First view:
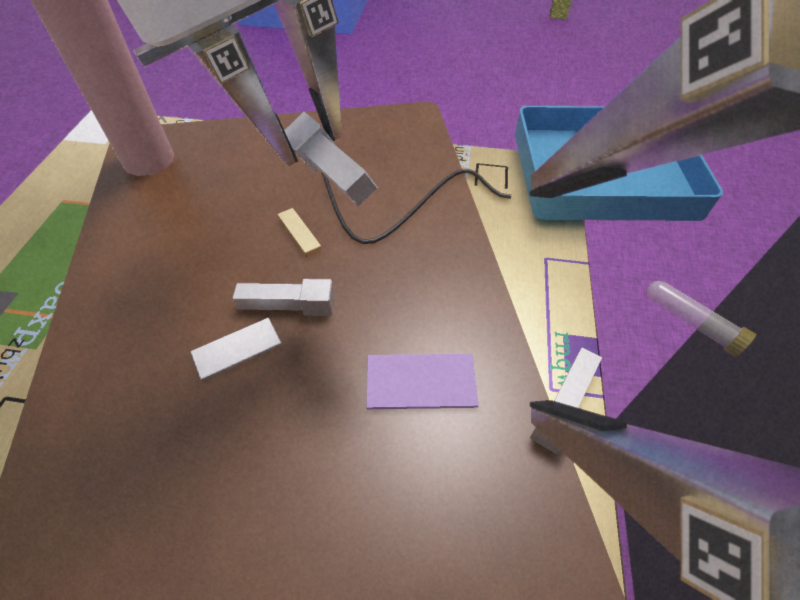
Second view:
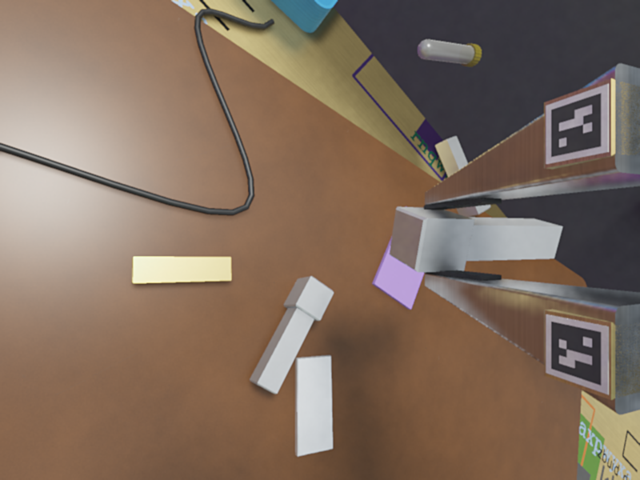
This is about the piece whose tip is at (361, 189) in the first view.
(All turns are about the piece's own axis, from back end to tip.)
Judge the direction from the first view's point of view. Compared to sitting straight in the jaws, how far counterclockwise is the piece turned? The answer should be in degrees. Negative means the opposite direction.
16
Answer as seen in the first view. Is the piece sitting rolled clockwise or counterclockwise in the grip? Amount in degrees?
Counterclockwise, 16 deg
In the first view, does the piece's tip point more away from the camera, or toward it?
Toward
